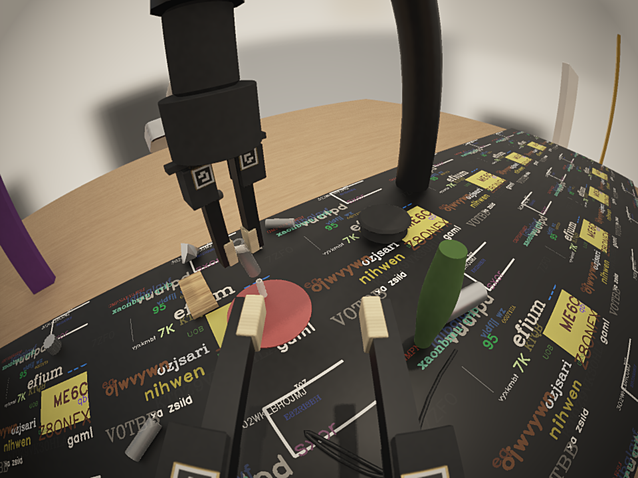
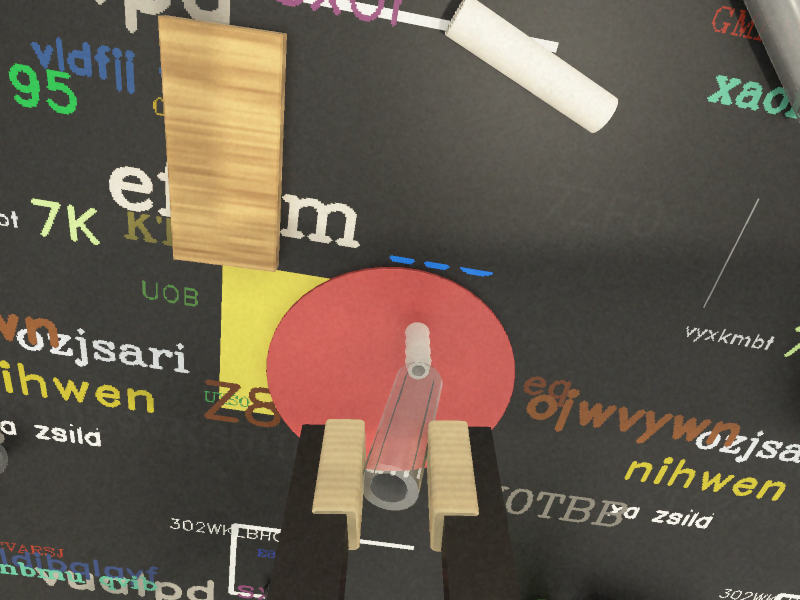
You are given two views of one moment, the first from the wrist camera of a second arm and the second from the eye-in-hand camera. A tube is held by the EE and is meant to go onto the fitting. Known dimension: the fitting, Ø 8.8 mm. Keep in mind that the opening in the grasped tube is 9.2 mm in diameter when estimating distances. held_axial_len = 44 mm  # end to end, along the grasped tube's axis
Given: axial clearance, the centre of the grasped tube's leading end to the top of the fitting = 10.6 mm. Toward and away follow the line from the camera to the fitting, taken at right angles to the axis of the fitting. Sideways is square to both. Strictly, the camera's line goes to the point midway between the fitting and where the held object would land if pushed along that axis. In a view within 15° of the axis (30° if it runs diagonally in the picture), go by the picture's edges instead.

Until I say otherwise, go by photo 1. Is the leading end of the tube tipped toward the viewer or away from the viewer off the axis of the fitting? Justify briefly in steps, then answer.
Leading end at [254, 272]
30 mm back along its center line: [243, 253]
If it were straight, that would be at [248, 250]
The difference has a component of 0.8 px toward the viewer
At about 0.59 px/mm, that's 0.8 / 0.59 = 1.4 mm
Its tail end leans asin(1.4 / 30) = 3° that way, so its leading end points away from the viewer
Final answer: Away
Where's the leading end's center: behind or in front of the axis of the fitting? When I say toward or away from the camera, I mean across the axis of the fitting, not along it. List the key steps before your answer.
Photo 1: leading end at [254, 272], fitting at [258, 280]
Photo 2: leading end at [419, 381], fitting at [418, 370]
Let g be the gap along the axis, d the offset away from photo 1's camera, and s the offset to the right in photo 1
s ≈ -1.5 mm
In photo 1 it looks 10.1 mm out along the axis: 0.74 g + 0.68 d = 10.1
In photo 2 it looks 3.2 mm out along the axis: 0.59 g - 0.73 d + 0.35 s = 3.2
Solving: g = 10.5 mm, d = 3.4 mm
Final answer: Behind
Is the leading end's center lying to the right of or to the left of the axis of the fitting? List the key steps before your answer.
Leading end at [254, 272], fitting at [258, 280]
Gap along the axis ≈ 10.6 mm
Pushed straight on, it lands at [257, 279]
Its miss has a component of 1.4 px to the left
Scale that way ≈ 0.91 px/mm
Offset = 1.4 / 0.91 = 1.5 mm
Final answer: Left
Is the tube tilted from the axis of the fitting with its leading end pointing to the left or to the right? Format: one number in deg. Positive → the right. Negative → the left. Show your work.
Leading end at [254, 272]
30 mm back along its center line: [243, 253]
If it were straight, that would be at [248, 250]
The difference has a component of 5.3 px to the left
At about 0.99 px/mm, that's 5.3 / 0.99 = 5.4 mm
Its tail end leans asin(5.4 / 30) = 10° that way, so its leading end points to the right
Final answer: 10
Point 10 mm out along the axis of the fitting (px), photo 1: [256, 274]
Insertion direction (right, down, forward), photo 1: [0.09, 0.80, 0.59]
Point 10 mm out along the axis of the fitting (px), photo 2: [419, 389]
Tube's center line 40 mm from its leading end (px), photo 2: [392, 474]
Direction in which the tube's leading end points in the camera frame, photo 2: [0.19, -0.44, 0.88]
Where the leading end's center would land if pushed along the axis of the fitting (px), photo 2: [418, 361]
